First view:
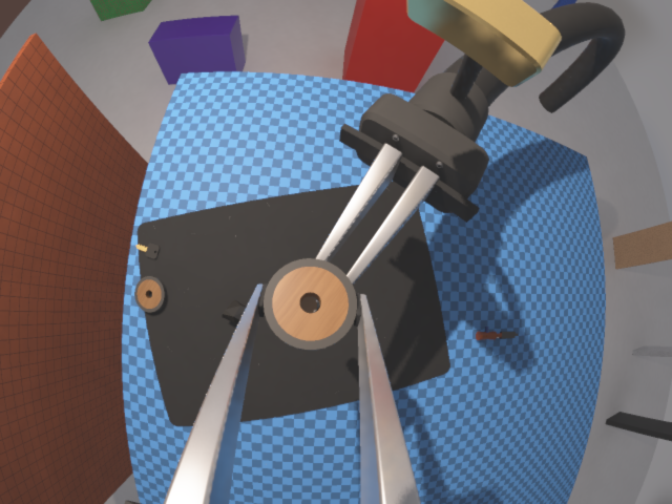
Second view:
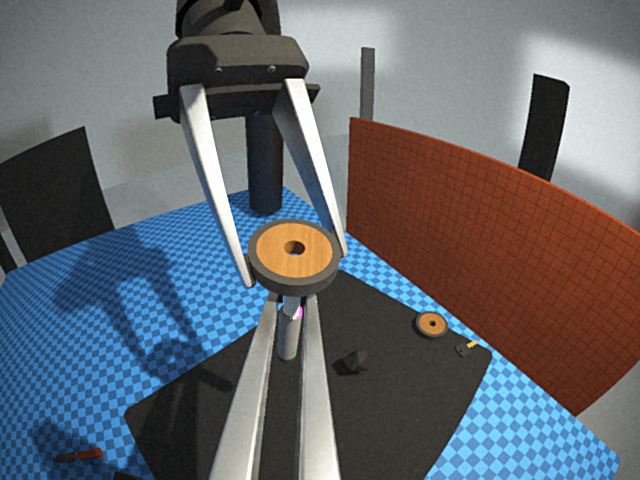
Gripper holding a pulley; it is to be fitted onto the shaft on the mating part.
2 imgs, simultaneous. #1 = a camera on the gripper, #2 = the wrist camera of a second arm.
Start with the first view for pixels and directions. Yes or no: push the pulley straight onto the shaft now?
No. Tilt the pulley's rear end 4.6° to the left and 6.6° toward the bottom of the picture, pivoting on its leading end. Move the pulley 1 mm to the left and 1 mm toward the top of the picture. Then slide it straight on.
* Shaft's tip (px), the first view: (308, 305)
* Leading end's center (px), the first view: (310, 306)
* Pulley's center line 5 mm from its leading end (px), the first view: (310, 304)
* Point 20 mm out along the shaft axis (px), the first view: (305, 301)
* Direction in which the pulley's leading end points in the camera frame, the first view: [-0.10, 0.37, 0.92]
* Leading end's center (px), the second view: (293, 261)
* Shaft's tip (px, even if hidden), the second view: (295, 267)
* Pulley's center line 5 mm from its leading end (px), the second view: (293, 254)
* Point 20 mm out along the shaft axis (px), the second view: (299, 236)
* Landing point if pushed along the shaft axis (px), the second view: (292, 267)
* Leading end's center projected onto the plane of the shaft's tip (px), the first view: (310, 307)
